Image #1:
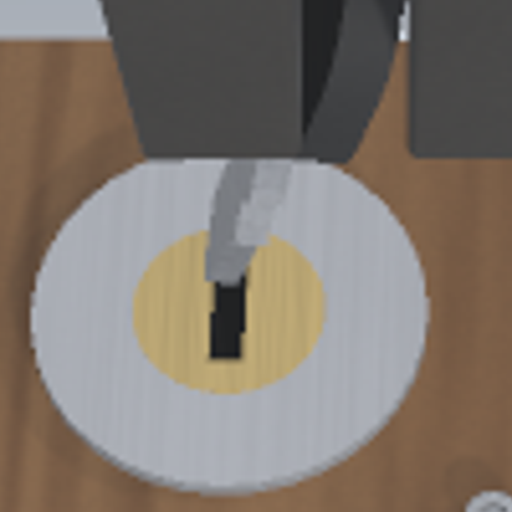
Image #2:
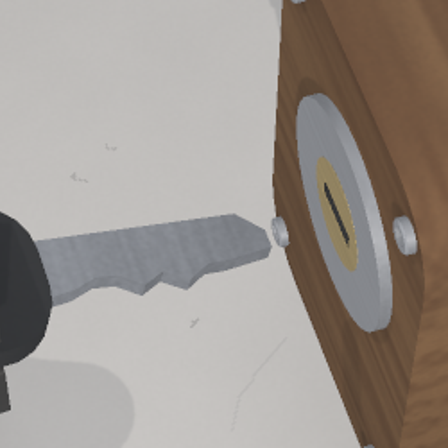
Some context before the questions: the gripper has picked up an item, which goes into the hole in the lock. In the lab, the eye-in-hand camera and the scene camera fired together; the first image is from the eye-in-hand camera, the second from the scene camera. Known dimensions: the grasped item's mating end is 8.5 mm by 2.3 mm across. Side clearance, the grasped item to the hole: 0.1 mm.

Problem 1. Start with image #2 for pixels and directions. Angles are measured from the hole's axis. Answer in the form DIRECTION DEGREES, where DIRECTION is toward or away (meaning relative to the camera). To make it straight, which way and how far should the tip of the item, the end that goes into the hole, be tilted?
toward 11
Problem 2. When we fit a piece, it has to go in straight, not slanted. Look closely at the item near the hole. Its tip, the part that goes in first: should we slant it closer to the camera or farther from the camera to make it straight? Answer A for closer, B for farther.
A
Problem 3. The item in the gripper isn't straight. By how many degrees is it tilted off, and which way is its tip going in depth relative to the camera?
11°, tip away from the camera
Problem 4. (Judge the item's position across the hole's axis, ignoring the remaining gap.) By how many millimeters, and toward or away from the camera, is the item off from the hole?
0.7 mm toward the camera.
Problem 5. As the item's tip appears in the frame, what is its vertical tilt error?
Tip tilted down
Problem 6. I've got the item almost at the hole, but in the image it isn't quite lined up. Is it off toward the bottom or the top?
bottom
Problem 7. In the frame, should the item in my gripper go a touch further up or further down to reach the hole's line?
up
